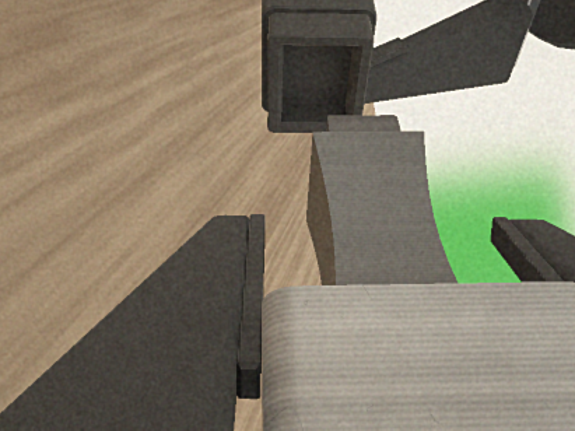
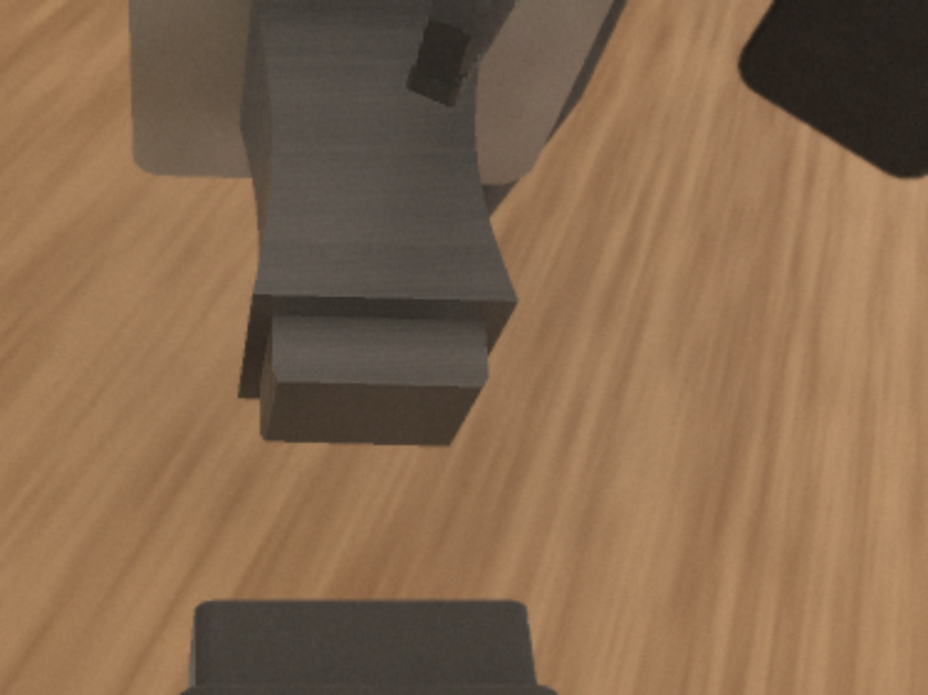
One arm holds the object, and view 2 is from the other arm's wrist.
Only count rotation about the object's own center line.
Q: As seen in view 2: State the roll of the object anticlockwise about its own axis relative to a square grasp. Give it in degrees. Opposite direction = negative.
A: 0
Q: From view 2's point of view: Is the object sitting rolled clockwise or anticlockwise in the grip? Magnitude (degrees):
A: 0°
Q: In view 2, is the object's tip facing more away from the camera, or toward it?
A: Toward
